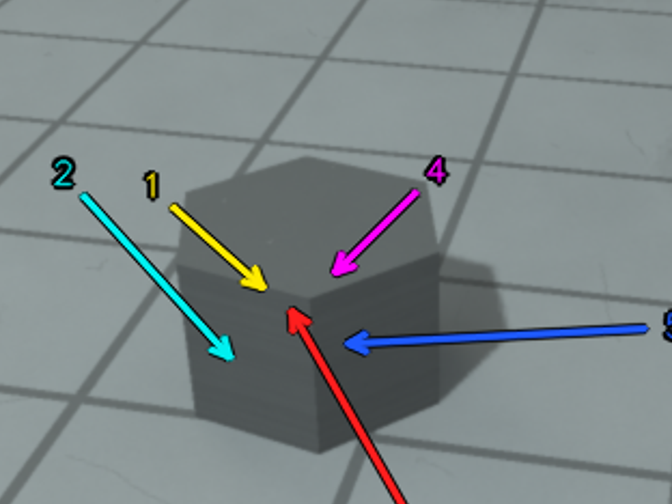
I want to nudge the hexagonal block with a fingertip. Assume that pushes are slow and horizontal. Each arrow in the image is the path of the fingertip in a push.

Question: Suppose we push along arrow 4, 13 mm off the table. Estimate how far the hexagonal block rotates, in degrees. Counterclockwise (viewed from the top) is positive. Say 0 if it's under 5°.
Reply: 0
